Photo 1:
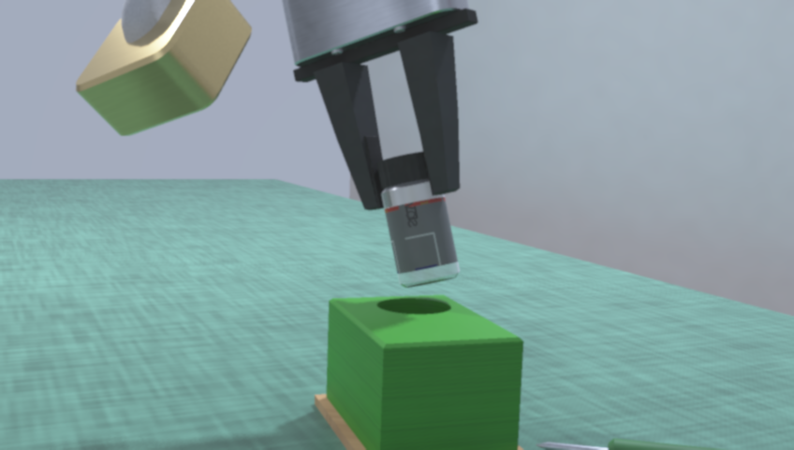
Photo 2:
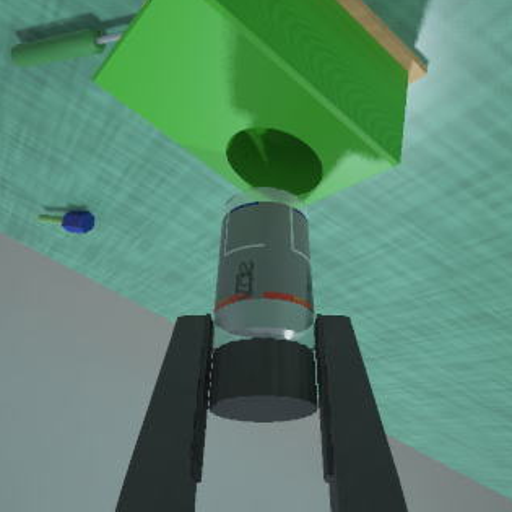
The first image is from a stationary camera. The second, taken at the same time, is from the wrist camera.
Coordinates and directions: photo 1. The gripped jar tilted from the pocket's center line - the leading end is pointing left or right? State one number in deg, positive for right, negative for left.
14

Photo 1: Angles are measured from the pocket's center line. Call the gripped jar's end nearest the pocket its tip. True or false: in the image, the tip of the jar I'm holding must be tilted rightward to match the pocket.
False

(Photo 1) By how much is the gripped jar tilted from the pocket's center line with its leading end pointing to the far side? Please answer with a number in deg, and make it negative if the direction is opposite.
-8

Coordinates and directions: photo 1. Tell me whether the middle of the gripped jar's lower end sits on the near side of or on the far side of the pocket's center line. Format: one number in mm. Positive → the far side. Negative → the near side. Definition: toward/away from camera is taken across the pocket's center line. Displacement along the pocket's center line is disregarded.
11.4

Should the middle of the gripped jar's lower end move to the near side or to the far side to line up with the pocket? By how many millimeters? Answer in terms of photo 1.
Near side, 11.4 mm

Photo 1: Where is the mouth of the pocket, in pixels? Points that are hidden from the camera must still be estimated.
(414, 305)

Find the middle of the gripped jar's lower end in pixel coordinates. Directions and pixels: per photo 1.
(430, 282)

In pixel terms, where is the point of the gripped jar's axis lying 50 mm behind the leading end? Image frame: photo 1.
(408, 172)

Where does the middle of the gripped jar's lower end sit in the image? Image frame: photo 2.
(265, 208)

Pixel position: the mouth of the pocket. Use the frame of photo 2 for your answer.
(273, 163)

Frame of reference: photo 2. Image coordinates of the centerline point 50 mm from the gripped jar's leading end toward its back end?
(263, 377)

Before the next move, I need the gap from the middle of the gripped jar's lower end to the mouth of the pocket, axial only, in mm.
8.5 mm

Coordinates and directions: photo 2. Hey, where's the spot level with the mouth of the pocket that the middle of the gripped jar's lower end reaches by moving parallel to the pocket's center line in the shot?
(272, 188)

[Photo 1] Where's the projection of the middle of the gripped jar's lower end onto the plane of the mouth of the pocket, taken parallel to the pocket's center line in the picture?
(429, 301)

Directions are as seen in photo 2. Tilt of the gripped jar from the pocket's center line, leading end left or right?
Left

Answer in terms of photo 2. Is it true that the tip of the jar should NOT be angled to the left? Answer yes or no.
yes
